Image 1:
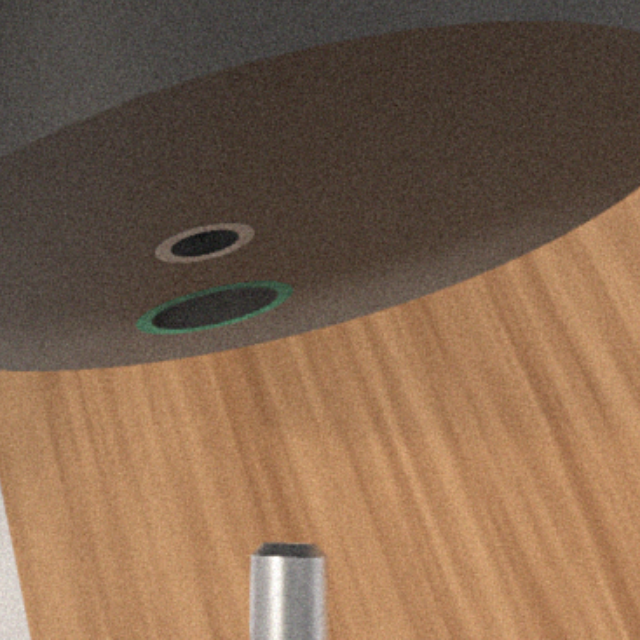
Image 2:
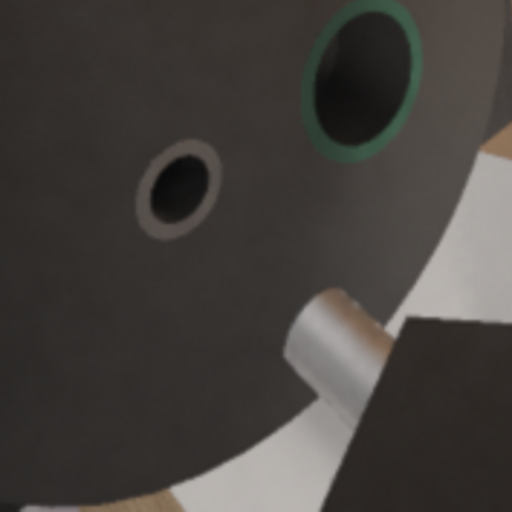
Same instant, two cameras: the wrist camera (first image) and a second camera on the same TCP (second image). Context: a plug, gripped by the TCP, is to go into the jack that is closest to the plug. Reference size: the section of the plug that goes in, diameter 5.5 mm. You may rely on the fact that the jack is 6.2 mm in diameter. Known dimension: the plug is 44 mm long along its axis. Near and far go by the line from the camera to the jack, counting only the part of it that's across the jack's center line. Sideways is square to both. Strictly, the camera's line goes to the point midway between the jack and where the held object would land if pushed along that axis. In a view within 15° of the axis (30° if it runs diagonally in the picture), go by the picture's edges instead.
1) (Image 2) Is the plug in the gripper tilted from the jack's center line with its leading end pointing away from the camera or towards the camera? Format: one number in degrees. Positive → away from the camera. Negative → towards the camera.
-11.4
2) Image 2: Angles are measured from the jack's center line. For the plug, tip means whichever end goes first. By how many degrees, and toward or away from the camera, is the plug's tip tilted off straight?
11.4 degrees, toward the camera.
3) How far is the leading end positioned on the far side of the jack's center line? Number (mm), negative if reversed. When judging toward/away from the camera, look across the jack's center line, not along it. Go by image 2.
-3.1
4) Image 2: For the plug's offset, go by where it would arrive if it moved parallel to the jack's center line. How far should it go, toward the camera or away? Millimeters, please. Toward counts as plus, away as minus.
-3.1 mm
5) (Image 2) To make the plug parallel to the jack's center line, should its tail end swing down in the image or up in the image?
up
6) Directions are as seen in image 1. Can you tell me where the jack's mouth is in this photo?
(205,243)
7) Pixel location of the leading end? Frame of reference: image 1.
(289,542)
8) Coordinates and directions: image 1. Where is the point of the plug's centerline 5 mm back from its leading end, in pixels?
(289,621)
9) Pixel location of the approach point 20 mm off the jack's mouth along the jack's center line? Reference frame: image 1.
(259,478)
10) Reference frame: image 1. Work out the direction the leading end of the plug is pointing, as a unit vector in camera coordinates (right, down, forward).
[0.02, -0.93, 0.36]
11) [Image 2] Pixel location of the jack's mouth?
(180,188)
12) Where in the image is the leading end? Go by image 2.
(309,318)
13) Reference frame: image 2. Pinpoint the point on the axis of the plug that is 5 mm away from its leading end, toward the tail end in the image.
(356,365)
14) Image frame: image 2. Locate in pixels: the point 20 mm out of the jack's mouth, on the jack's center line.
(313,269)
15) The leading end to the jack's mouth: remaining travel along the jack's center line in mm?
24.8 mm
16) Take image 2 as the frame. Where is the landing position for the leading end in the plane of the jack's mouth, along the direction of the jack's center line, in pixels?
(137,203)
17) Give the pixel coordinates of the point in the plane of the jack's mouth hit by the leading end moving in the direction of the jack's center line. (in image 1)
(213,224)
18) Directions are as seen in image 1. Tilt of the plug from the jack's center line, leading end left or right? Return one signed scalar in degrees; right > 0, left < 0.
14.3
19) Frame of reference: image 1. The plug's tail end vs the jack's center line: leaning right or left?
left
